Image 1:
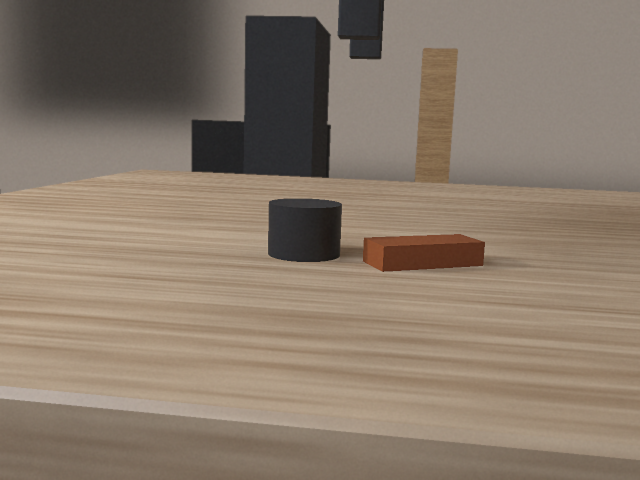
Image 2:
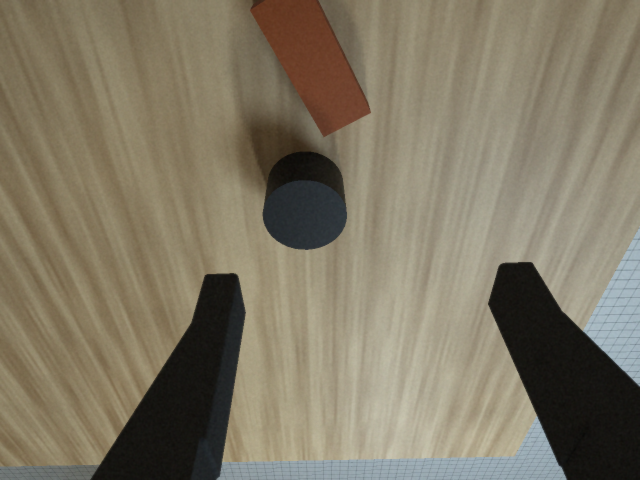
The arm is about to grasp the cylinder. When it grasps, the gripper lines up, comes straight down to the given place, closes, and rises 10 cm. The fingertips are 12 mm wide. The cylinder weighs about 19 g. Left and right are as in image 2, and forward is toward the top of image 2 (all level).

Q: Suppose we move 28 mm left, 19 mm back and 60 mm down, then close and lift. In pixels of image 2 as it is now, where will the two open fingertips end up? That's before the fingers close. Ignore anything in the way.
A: (193, 218) and (354, 212)

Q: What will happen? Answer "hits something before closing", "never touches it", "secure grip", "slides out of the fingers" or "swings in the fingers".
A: never touches it

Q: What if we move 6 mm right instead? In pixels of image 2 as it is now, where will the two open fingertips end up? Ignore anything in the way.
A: (267, 293) and (517, 284)

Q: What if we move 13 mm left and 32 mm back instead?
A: (210, 374) and (421, 366)
